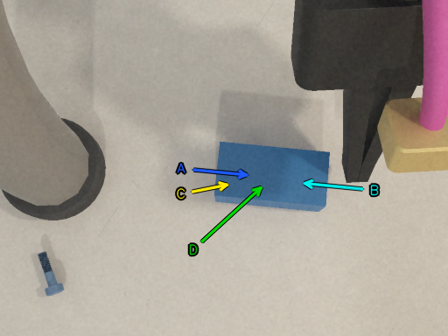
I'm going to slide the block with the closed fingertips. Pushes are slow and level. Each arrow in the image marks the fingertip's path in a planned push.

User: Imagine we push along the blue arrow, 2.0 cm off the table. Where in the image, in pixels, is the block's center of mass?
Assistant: (270, 177)

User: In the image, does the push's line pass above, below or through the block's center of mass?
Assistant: Through it

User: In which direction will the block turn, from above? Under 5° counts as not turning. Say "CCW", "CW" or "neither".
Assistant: neither
